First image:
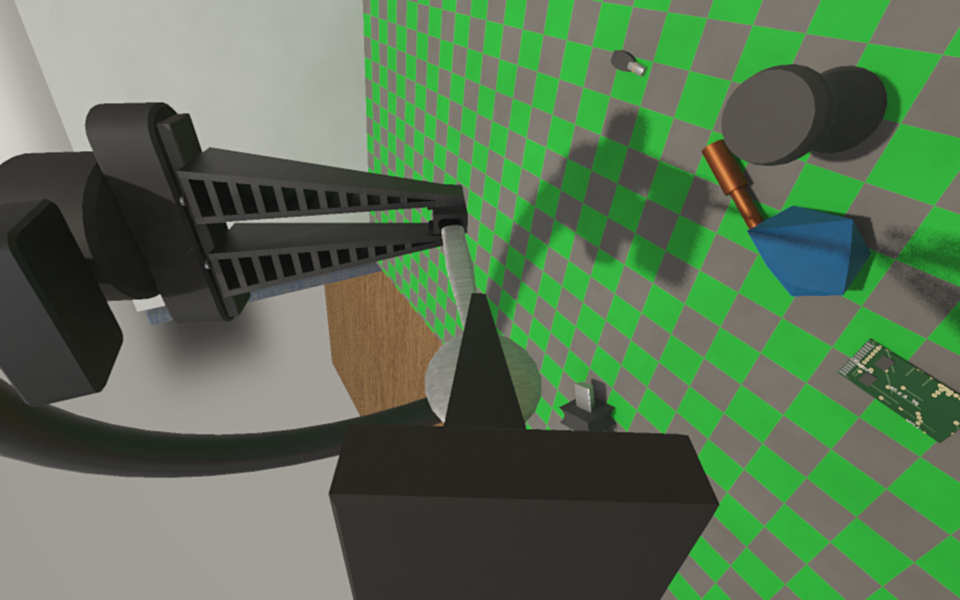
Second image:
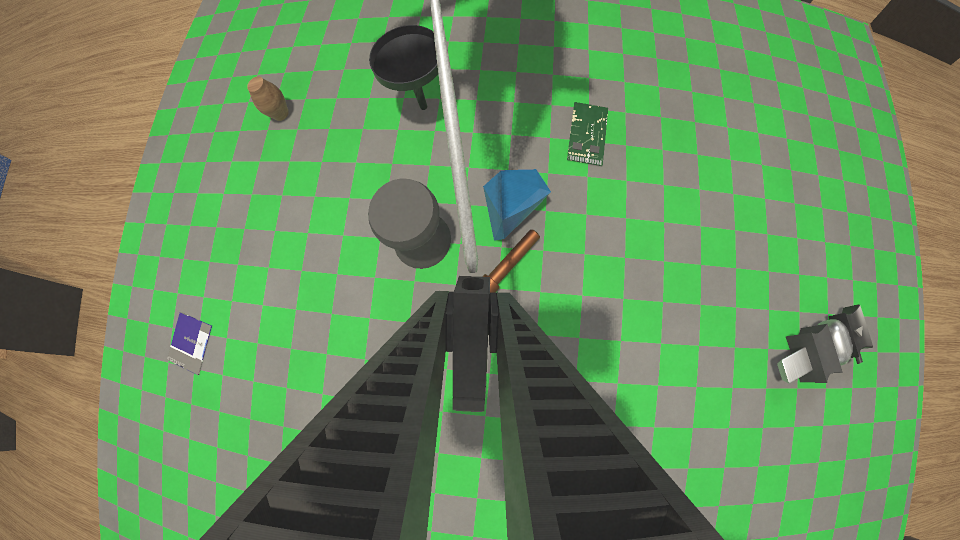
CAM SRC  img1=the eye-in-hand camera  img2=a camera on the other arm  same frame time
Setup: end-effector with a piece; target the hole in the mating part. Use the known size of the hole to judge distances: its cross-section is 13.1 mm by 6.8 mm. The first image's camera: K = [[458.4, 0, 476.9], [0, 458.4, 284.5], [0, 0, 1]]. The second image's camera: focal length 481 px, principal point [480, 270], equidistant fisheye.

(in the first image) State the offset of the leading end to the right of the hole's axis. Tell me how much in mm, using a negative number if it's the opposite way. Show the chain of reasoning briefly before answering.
Leading end at [452, 228], hole at [451, 224]
Gap along the axis ≈ 4.2 mm
Pushed straight in, it lands at [451, 224]
Its miss has a component of 0.7 px to the right
Scale that way ≈ 2.02 px/mm
Offset = 0.7 / 2.02 = 0.3 mm
So: 0.3
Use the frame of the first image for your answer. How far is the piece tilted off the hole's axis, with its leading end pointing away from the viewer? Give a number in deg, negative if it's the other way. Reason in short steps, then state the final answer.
Leading end at [452, 228]
50 mm back along its center line: [459, 265]
If it were straight, that would be at [460, 283]
The difference has a component of 17.5 px toward the viewer
At about 2.15 px/mm, that's 17.5 / 2.15 = 8.1 mm
Its tail end leans asin(8.1 / 50) = 9° that way, so its leading end points away from the viewer
So: 9
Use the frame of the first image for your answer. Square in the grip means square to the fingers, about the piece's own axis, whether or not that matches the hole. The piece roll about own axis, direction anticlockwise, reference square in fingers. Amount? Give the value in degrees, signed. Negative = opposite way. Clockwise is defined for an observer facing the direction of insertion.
6
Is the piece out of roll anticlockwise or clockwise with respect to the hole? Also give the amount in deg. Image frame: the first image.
anticlockwise, 6 deg
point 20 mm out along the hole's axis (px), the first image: [453, 243]
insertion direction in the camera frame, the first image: [-0.11, -0.55, 0.83]
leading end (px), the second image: [472, 270]
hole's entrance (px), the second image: [472, 283]
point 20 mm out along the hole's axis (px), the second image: [474, 220]
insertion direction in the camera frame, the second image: [-0.03, 0.96, 0.27]
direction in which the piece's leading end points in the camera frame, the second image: [0.13, 0.95, 0.27]
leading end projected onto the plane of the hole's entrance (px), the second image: [472, 283]
